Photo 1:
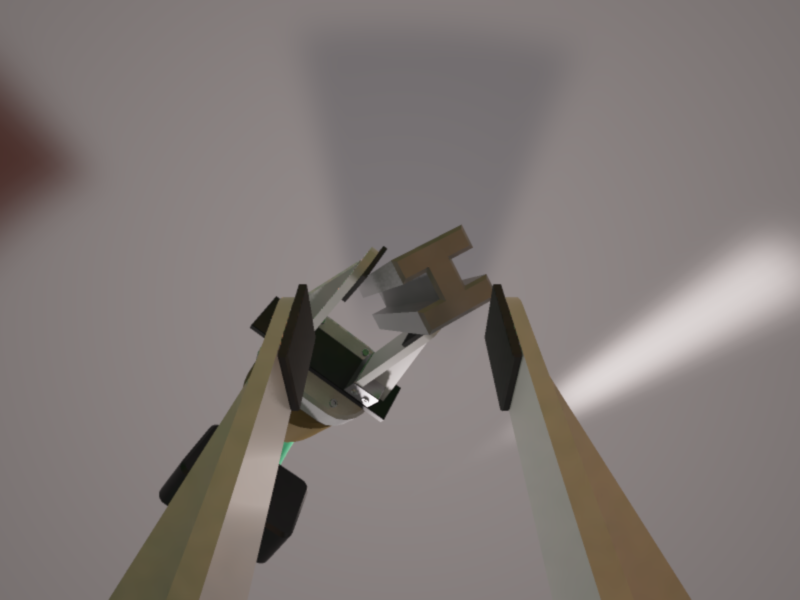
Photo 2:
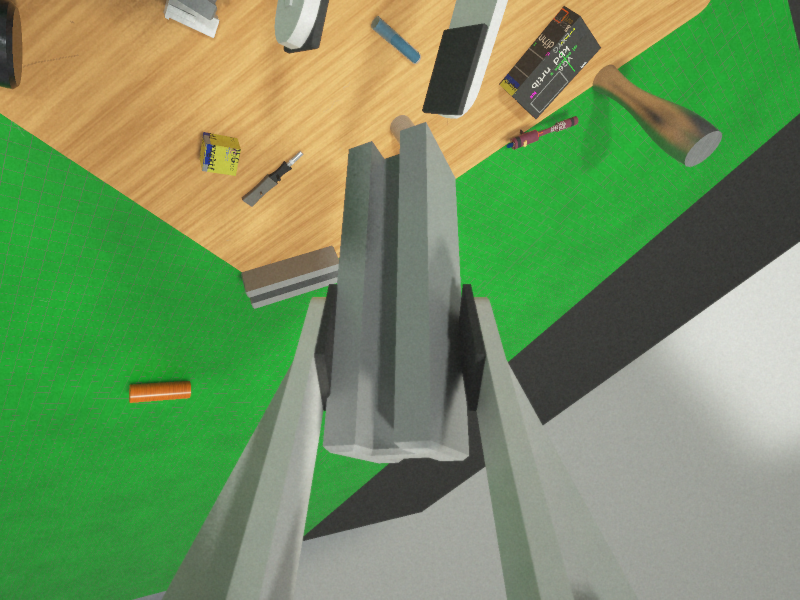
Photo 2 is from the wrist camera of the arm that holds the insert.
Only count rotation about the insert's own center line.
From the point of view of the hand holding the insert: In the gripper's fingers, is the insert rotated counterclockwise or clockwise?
Counterclockwise
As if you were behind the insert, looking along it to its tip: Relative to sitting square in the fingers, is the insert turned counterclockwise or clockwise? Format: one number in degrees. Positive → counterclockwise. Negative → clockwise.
25.2
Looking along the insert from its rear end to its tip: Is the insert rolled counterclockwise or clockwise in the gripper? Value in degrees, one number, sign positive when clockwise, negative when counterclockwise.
-25.2
